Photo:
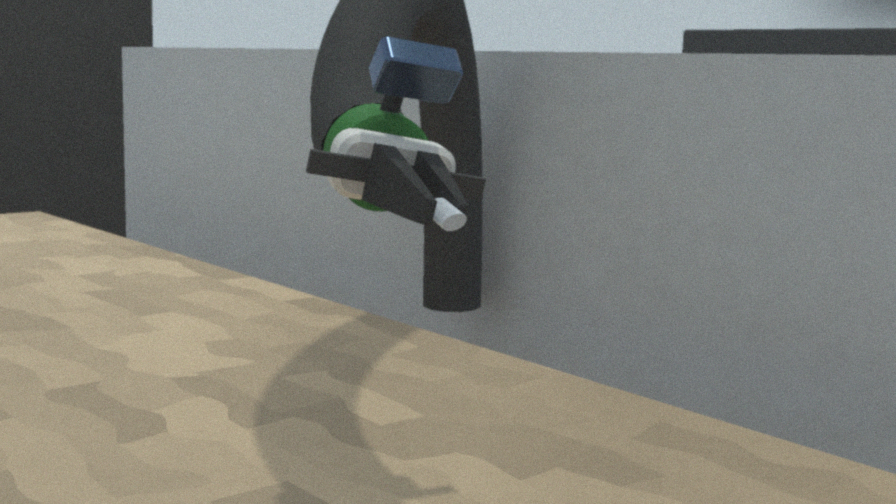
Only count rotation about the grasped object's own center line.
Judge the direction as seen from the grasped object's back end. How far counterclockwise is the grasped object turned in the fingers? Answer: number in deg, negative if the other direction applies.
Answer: -30

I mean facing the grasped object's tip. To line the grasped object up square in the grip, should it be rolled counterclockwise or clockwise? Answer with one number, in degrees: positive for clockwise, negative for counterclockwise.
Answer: 30
